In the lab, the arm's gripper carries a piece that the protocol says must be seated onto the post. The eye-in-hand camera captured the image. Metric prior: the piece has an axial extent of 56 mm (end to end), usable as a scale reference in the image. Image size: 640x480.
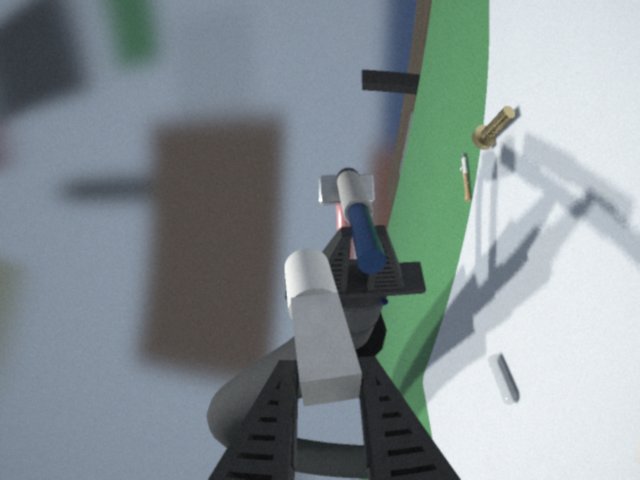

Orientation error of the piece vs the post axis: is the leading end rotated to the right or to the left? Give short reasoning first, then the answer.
Leading end at (306, 266)
50 mm back along its center line: (327, 372)
If it were straight, that would be at (303, 375)
The difference has a component of 24.4 px to the right
At about 3.8 px/mm, that's 24.4 / 3.8 = 6.4 mm
Its back end leans asin(6.4 / 50) = 7° that way, so its leading end points to the left
Final answer: left

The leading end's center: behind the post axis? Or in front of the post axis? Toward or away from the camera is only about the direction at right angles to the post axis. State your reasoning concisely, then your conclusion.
Leading end at (306, 266), post at (372, 262)
Gap along the axis ≈ 5.6 mm
Pushed straight on, it lands at (307, 258)
Its miss has a component of 11.4 px toward the viewer
Scale that way ≈ 2.05 px/mm
Offset = 11.4 / 2.05 = 5.6 mm
Final answer: in front

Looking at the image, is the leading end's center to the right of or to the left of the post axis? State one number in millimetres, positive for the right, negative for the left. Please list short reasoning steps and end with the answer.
Leading end at (306, 266), post at (372, 262)
Gap along the axis ≈ 5.6 mm
Pushed straight on, it lands at (307, 258)
Its miss has a component of 64.4 px to the left
Scale that way ≈ 2.48 px/mm
Offset = 64.4 / 2.48 = 26.0 mm
Final answer: -26.0

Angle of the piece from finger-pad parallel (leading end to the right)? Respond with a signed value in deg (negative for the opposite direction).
-8

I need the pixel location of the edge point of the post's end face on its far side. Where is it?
(372, 273)

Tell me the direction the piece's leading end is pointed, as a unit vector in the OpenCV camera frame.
[-0.14, -0.49, 0.86]

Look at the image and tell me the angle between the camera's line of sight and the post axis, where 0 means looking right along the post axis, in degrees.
36°

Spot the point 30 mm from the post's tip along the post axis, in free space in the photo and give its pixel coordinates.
(385, 312)

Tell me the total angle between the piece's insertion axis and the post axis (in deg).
7°
